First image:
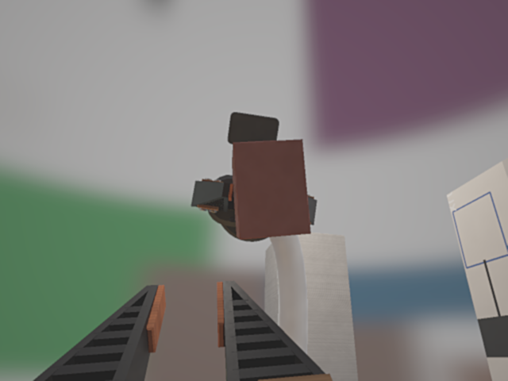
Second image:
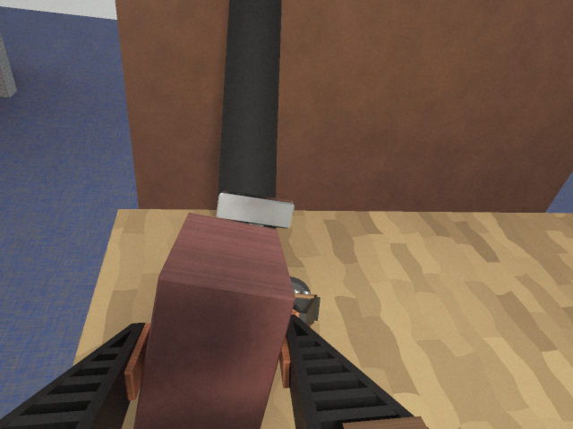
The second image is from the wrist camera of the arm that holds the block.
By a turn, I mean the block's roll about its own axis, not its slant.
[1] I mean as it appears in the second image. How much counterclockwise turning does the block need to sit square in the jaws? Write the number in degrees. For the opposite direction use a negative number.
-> 13
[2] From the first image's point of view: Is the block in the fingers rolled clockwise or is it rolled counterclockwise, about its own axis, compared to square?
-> counterclockwise
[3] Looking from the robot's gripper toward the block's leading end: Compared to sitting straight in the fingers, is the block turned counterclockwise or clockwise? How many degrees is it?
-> 13° clockwise
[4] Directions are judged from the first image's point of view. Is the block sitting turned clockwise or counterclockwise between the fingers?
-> counterclockwise
